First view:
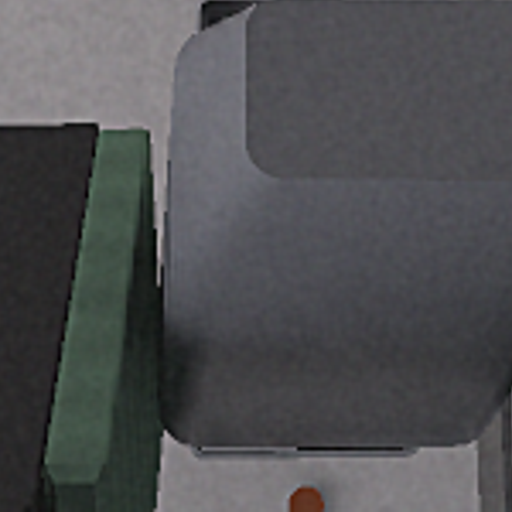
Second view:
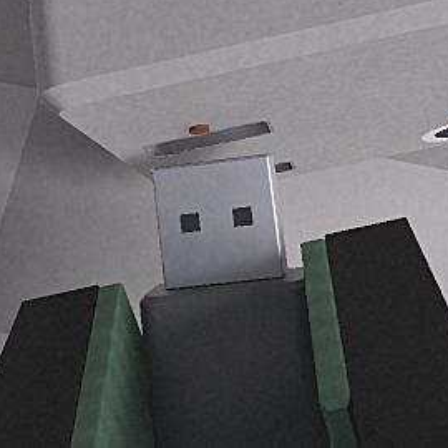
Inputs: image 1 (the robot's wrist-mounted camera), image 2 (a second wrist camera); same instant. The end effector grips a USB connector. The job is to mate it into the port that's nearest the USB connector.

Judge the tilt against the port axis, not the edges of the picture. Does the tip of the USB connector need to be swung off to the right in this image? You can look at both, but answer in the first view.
Yes.

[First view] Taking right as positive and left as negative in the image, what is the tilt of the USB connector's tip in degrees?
-5°

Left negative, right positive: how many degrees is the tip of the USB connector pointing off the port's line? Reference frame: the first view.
-5°

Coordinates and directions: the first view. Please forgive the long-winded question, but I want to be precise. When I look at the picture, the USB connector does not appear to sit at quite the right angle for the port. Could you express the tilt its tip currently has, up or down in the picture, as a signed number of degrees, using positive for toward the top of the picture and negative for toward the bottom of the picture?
-14°

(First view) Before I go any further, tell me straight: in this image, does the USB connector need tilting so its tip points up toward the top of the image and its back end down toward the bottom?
Yes

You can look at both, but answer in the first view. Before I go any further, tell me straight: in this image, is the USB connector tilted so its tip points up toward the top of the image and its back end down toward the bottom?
No
